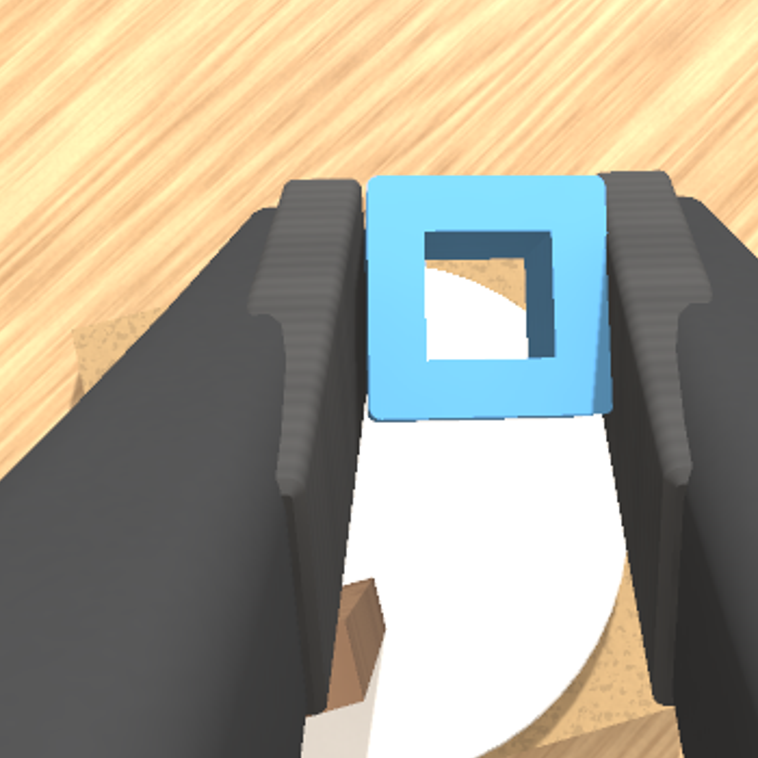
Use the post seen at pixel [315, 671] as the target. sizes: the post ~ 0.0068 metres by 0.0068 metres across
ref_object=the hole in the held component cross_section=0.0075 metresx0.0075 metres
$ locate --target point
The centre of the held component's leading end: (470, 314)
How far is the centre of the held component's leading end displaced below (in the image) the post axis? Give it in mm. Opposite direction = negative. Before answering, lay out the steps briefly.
Leading end at (470, 314), post at (315, 671)
Gap along the axis ≈ 28.0 mm
Pushed straight on, it lands at (460, 358)
Its miss has a component of 312.9 px up in the image
Scale that way ≈ 11.69 px/mm
Offset = 312.9 / 11.69 = 26.8 mm
Answer: -26.8
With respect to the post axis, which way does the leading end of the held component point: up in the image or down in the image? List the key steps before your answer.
Leading end at (470, 314)
10 mm back along its center line: (486, 297)
If it were straight, that would be at (476, 291)
The difference has a component of 6.7 px down in the image
At about 16.46 px/mm, that's 6.7 / 16.46 = 0.4 mm
Its back end leans asin(0.4 / 10) = 2° that way, so its leading end points up in the image
Answer: Up
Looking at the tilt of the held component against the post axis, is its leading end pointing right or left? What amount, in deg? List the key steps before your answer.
Leading end at (470, 314)
10 mm back along its center line: (486, 297)
If it were straight, that would be at (476, 291)
The difference has a component of 10.1 px right
At about 16.63 px/mm, that's 10.1 / 16.63 = 0.6 mm
Its back end leans asin(0.6 / 10) = 3° that way, so its leading end points left
Answer: 3 deg left
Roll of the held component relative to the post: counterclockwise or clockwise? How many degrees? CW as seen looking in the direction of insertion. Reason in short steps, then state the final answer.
Across its leading end, its midline runs from (365, 316) to (574, 312)
Matched to the post, that would run from (368, 340) to (570, 289)
So it's rolled about 13° clockwise
Answer: 13 deg clockwise
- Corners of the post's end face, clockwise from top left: (267, 642), (344, 620), (364, 701), (285, 723)
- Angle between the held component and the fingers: 35 deg
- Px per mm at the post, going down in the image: 12.3
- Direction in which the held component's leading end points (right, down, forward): [-0.10, 0.16, 0.98]
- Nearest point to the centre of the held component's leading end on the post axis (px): (276, 733)
